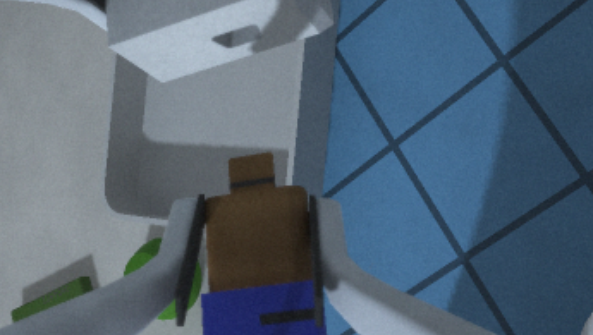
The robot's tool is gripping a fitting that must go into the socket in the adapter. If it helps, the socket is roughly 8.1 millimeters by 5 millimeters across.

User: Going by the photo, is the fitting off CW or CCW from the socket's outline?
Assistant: It's off 9° CW.
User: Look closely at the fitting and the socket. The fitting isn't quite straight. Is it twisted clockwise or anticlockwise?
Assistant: clockwise
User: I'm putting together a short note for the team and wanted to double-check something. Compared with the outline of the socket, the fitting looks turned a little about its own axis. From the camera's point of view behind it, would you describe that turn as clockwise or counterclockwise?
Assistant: Clockwise
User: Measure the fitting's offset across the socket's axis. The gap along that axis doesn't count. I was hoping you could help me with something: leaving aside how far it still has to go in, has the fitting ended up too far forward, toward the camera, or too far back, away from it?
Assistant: back
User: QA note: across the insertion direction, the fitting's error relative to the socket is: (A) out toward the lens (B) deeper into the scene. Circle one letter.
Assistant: B
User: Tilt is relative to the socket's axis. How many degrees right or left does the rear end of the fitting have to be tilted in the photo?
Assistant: 2° right.
